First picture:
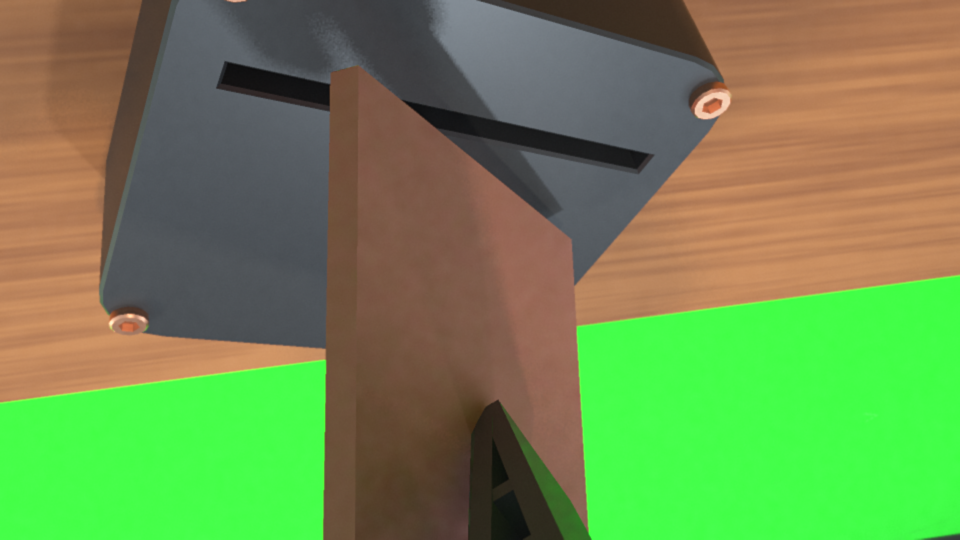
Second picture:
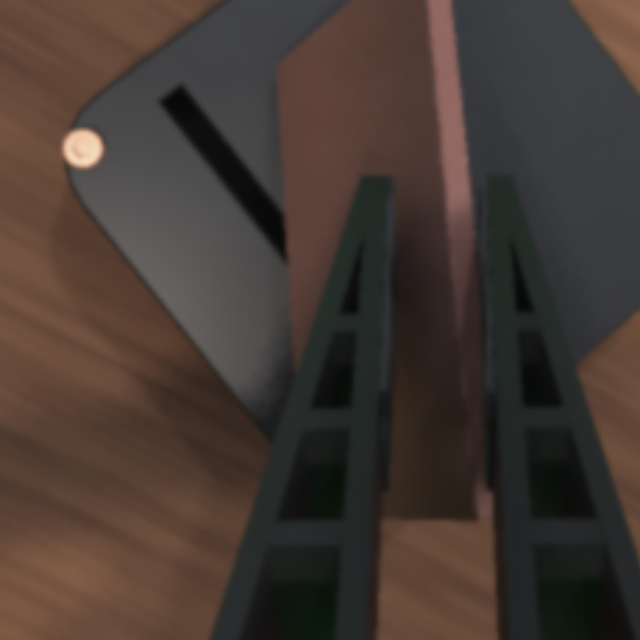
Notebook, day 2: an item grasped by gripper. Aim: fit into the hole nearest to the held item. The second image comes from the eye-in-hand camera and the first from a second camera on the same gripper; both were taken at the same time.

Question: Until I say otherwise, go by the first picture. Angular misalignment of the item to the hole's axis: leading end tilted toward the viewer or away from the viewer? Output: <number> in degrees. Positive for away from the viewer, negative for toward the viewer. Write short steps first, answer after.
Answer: If it were straight, the item would be seen about 49° from end-on
It's seen about 68° from end-on
Its back end leans 68 - 49 = 19° away from the viewer, so its leading end points toward the viewer
Answer: -19

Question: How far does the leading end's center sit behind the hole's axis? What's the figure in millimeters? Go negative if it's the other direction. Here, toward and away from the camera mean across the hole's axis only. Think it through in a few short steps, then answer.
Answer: Leading end at (479, 174), hole at (459, 125)
Gap along the axis ≈ 11.2 mm
Pushed straight in, it lands at (463, 114)
Its miss has a component of 8.9 px toward the viewer
Scale that way ≈ 5.06 px/mm
Offset = 8.9 / 5.06 = 1.8 mm
Answer: -1.8

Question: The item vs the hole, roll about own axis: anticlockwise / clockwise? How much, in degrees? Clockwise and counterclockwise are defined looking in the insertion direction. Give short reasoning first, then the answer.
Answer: Across its leading end, its midline runs from (467, 176) to (490, 171)
Matched to the hole, that would run from (473, 178) to (485, 169)
So it's rolled about 37° clockwise
Answer: Clockwise, 37 degrees

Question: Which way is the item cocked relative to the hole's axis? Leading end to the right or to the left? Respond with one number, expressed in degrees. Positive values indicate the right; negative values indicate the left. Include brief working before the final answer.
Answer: Leading end at (479, 174)
20 mm back along its center line: (483, 322)
If it were straight, that would be at (511, 298)
The difference has a component of 33.8 px to the left
At about 8.17 px/mm, that's 33.8 / 8.17 = 4.1 mm
Its back end leans asin(4.1 / 20) = 12° that way, so its leading end points to the right
Answer: 12

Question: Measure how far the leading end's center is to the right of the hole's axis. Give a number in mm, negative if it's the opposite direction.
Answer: 1.0

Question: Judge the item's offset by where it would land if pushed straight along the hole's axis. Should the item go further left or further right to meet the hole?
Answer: left
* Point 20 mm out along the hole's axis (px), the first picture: (487, 235)
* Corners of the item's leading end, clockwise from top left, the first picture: (330, 71), (358, 63), (571, 238), (552, 241)
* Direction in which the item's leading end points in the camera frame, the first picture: [-0.03, -0.96, 0.27]
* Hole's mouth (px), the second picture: (302, 262)
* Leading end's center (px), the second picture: (299, 278)
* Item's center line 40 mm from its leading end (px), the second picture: (421, 227)
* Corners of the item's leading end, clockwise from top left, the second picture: (275, 64), (296, 65), (324, 514), (302, 517)
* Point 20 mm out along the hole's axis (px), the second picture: (314, 274)
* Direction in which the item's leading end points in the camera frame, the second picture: [-0.47, 0.29, 0.83]
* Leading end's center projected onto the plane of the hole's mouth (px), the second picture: (293, 271)

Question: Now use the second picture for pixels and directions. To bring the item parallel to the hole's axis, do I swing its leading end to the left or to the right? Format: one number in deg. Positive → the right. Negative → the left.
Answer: 17

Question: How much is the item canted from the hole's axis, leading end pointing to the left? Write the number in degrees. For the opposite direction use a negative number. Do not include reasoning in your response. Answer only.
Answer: 17
